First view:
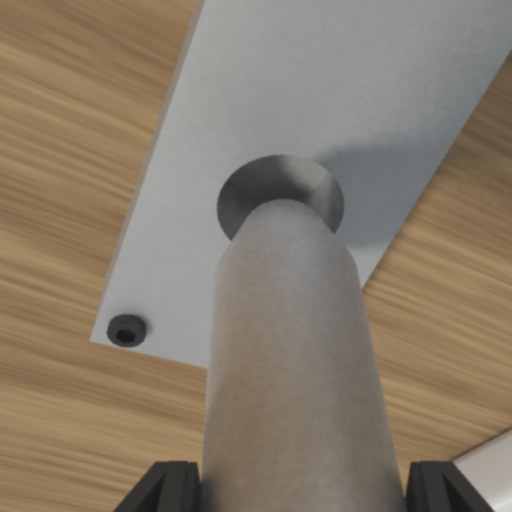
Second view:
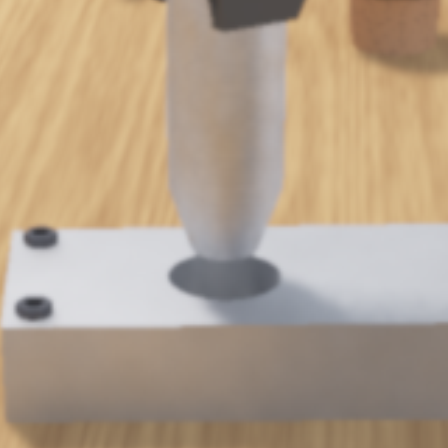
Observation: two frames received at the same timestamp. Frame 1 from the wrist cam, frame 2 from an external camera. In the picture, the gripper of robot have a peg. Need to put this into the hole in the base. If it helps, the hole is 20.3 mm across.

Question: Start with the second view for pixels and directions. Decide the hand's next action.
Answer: It's lined up and straight, so slide it straight in.
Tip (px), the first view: (282, 231)
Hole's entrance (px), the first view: (280, 210)
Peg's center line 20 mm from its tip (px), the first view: (289, 325)
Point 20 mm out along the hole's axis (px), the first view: (287, 295)
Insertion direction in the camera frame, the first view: [-0.07, -0.60, 0.80]
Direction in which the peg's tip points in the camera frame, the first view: [-0.07, -0.60, 0.80]
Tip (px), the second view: (224, 246)
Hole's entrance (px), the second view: (224, 275)
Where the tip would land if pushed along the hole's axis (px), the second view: (224, 275)
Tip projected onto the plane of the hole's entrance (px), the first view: (280, 210)
